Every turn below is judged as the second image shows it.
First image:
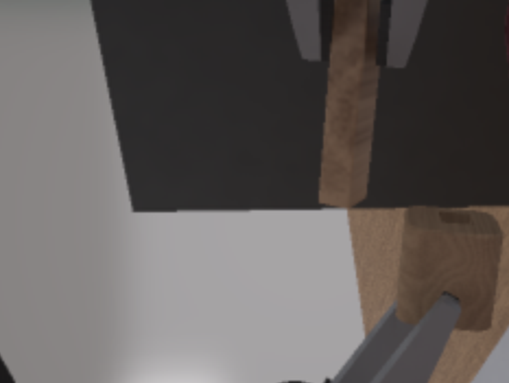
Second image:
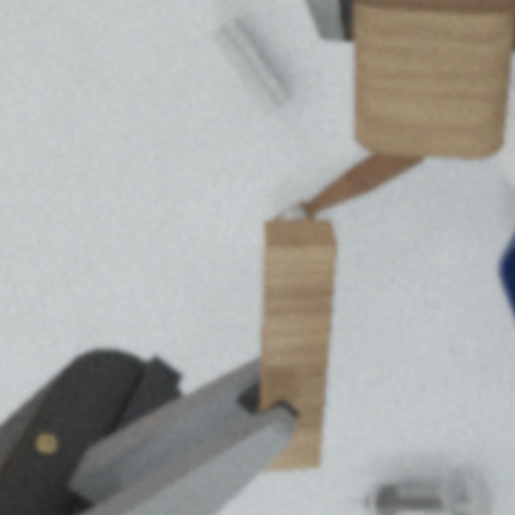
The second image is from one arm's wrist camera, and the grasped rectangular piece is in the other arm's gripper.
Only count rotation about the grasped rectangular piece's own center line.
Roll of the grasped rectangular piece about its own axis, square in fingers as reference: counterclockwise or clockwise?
Counterclockwise
